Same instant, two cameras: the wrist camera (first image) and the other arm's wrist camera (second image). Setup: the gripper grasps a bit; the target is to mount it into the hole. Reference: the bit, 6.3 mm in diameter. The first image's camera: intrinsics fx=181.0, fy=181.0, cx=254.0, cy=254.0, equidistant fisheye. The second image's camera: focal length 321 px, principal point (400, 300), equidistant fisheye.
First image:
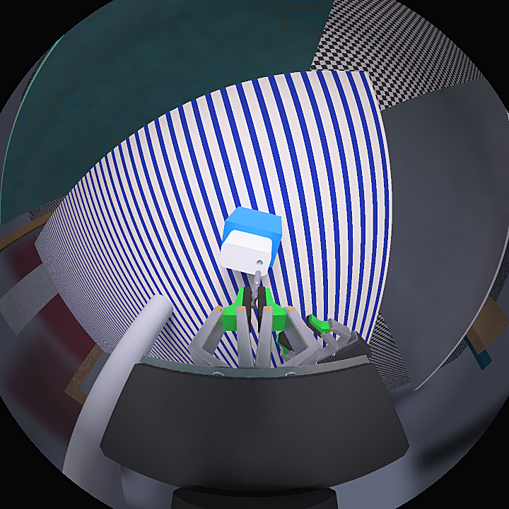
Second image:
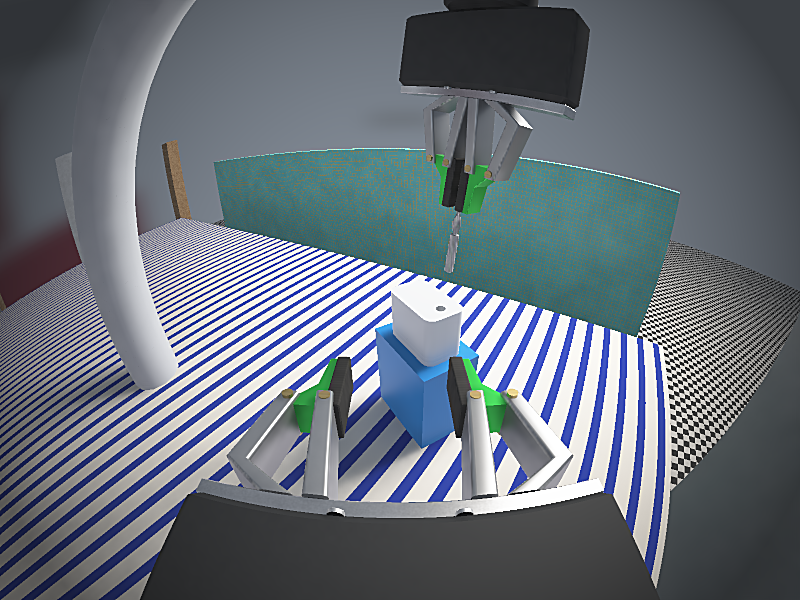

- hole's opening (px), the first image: (259, 262)
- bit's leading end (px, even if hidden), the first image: (258, 272)
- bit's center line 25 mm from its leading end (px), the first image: (256, 283)
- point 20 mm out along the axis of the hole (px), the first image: (258, 271)
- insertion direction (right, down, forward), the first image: [0.12, -0.46, 0.88]
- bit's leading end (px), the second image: (448, 271)
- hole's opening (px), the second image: (440, 308)
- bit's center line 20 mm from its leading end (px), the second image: (453, 245)
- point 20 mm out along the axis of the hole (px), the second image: (441, 285)
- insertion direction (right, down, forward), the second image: [0.03, 0.86, 0.51]
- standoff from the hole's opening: 30 mm
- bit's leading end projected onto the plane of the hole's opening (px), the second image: (446, 306)
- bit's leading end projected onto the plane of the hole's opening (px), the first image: (260, 259)
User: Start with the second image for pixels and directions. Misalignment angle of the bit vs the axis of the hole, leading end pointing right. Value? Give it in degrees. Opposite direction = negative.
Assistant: -7
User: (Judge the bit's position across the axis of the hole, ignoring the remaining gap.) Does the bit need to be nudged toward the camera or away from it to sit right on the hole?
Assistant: Toward it
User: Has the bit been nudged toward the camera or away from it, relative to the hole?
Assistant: Away from it
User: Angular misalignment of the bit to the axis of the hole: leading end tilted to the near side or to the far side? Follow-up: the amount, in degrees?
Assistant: 5° to the near side
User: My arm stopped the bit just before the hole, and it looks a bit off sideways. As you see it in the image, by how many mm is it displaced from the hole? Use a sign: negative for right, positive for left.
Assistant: -4 mm
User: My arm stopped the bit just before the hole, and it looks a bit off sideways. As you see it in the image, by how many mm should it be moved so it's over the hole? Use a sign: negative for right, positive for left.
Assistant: +4 mm
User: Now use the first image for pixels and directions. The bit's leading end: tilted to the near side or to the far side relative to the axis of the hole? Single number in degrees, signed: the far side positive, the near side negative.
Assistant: 9
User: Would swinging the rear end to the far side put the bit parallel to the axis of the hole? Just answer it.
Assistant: yes
